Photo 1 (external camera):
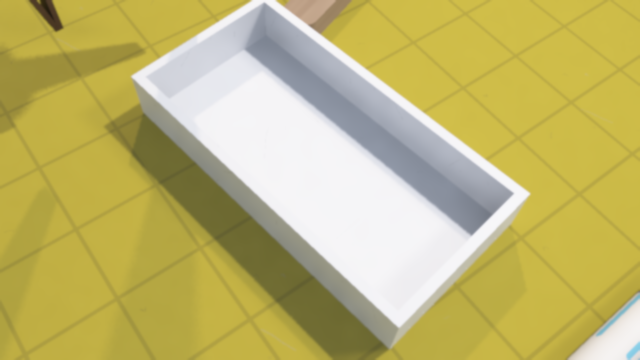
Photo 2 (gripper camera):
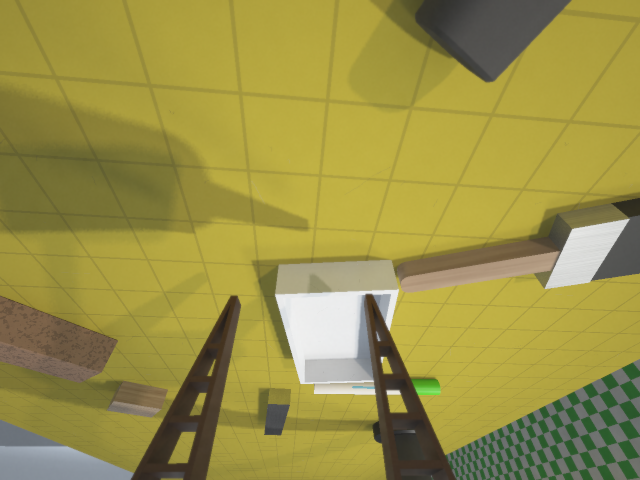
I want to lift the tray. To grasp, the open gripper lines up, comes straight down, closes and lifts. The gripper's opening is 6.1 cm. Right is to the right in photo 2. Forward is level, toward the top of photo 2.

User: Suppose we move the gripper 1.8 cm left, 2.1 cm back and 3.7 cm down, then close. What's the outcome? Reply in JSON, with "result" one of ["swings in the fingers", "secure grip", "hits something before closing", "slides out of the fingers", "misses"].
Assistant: {"result": "hits something before closing"}

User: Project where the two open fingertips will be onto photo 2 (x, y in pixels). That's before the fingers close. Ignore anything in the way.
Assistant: (229, 269) and (326, 268)

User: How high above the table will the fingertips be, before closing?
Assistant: 0.6 cm
